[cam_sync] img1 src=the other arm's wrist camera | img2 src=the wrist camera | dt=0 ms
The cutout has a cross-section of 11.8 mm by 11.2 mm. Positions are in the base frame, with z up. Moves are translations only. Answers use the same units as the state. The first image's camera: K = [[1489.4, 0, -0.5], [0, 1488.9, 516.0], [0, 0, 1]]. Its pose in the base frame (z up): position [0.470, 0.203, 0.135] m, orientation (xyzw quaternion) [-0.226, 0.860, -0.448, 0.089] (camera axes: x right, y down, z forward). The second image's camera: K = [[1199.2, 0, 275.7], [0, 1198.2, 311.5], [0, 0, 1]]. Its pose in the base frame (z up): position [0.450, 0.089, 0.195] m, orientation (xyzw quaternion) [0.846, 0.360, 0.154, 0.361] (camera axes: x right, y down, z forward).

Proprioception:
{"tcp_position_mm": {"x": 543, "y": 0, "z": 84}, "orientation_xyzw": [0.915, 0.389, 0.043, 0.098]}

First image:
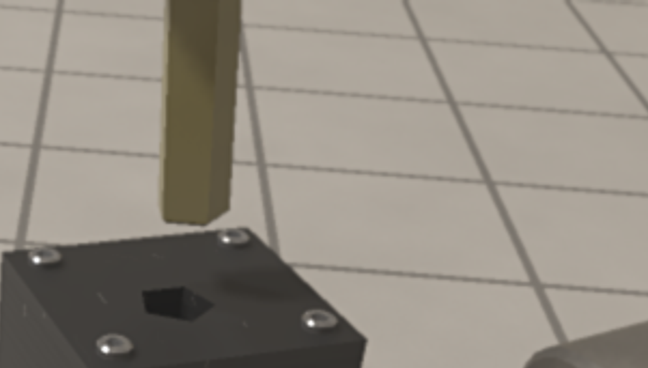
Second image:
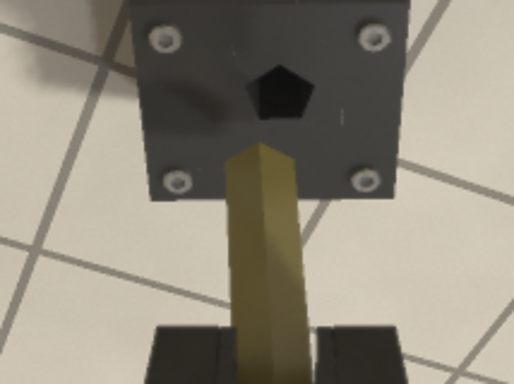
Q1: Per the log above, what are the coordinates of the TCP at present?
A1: {"x": 543, "y": 0, "z": 84}
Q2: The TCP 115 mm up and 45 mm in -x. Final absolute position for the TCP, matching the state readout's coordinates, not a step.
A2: {"x": 498, "y": 0, "z": 199}
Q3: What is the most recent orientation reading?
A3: [0.915, 0.389, 0.043, 0.098]
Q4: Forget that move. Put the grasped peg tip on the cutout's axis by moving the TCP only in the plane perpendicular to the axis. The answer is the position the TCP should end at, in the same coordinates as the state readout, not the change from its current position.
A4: {"x": 541, "y": 6, "z": 84}
